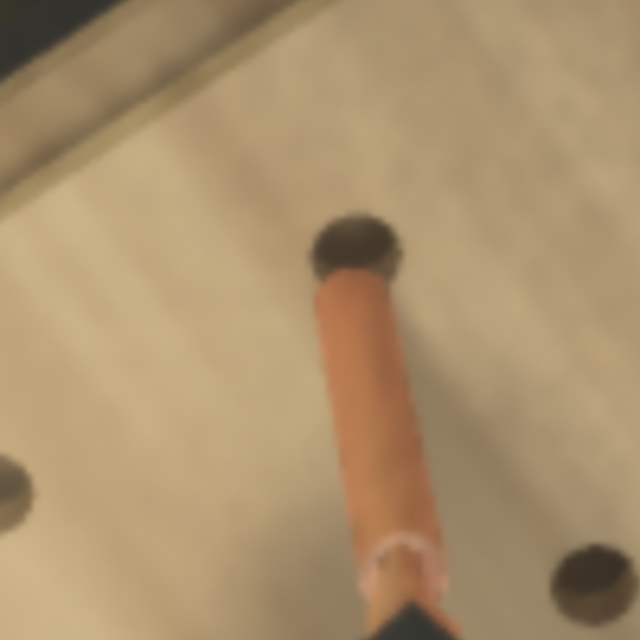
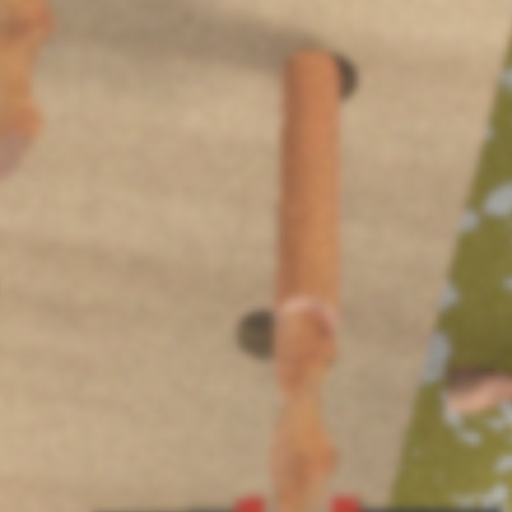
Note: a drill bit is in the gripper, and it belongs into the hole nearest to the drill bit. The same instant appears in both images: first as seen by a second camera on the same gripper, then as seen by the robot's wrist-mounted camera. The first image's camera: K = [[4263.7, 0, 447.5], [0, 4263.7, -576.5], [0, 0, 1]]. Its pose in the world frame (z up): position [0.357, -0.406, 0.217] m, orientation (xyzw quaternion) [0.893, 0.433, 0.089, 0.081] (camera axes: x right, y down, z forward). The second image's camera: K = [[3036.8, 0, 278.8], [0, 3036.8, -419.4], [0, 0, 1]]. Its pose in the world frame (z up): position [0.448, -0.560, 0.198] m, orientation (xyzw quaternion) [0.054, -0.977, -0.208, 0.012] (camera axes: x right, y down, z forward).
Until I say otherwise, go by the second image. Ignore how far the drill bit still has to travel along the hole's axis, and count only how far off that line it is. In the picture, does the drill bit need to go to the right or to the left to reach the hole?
It needs to go to the right.

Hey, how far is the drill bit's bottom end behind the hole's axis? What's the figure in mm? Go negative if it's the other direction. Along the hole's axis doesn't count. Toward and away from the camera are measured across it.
-1.5

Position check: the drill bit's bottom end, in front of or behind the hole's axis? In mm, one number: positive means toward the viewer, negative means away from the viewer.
1.5
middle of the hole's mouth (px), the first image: (356, 256)
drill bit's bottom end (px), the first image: (352, 301)
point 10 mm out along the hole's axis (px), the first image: (371, 346)
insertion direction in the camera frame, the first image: [-0.09, -0.22, 0.97]
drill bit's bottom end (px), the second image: (310, 70)
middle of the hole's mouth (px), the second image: (326, 79)
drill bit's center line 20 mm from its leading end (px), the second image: (307, 256)
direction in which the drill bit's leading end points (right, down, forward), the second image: [0.02, -0.41, 0.91]
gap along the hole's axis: 1.2 mm
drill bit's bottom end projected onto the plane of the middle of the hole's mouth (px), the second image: (310, 61)
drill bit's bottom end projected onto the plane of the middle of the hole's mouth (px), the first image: (350, 290)

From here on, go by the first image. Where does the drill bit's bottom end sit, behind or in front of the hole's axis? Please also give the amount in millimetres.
behind, 1.7 mm

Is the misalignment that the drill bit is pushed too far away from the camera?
Yes

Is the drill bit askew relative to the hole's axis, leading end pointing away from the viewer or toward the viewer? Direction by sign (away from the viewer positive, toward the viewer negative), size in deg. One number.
-0.8

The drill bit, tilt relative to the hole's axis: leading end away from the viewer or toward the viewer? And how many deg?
toward, 0.8°
